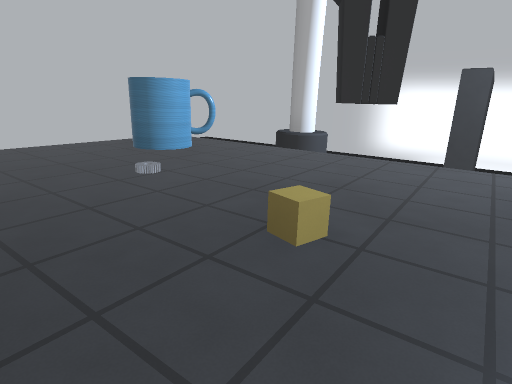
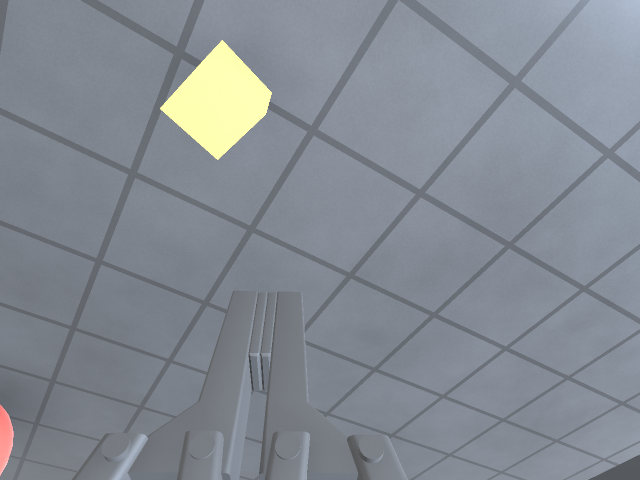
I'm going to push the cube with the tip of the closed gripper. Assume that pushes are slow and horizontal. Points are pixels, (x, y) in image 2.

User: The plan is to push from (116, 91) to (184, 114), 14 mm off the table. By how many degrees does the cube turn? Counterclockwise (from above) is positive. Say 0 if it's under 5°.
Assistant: 20
